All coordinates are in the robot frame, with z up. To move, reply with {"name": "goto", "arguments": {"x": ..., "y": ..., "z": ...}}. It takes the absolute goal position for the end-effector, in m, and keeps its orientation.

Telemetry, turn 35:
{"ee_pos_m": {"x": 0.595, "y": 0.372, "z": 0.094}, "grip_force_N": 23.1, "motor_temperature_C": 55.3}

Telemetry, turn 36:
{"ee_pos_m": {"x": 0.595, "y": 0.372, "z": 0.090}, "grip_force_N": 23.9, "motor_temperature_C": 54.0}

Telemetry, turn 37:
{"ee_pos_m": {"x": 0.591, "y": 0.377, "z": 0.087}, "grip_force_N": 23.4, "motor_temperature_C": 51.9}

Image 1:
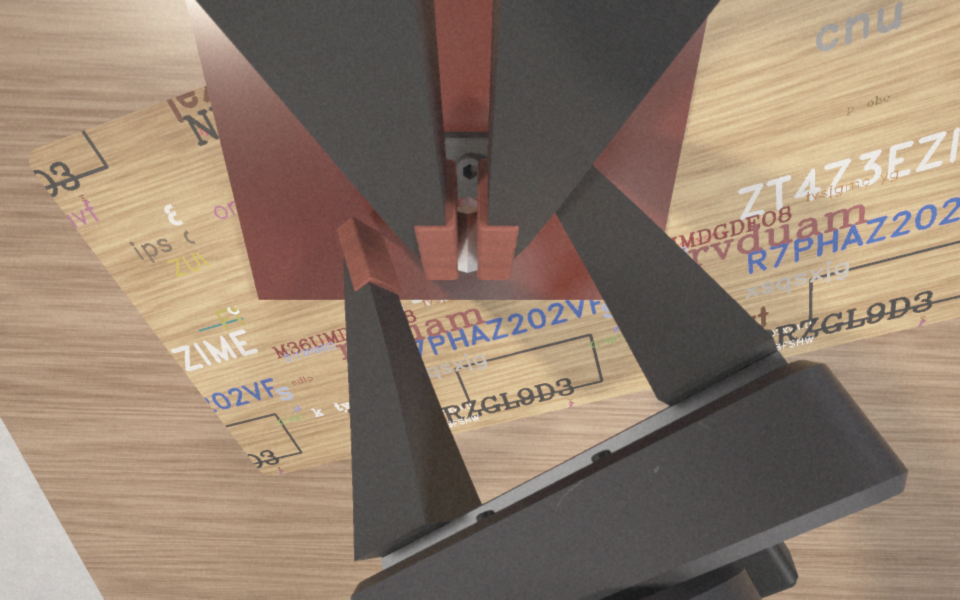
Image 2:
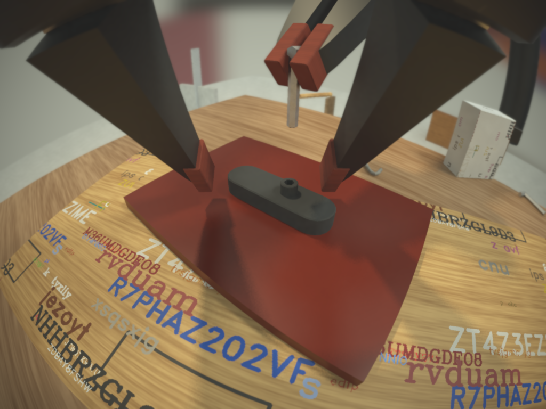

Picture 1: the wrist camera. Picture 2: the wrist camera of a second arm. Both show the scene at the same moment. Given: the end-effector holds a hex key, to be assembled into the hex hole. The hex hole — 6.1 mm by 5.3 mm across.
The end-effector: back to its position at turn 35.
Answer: {"name": "goto", "arguments": {"x": 0.595, "y": 0.372, "z": 0.094}}
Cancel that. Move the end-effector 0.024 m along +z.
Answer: {"name": "goto", "arguments": {"x": 0.591, "y": 0.377, "z": 0.111}}
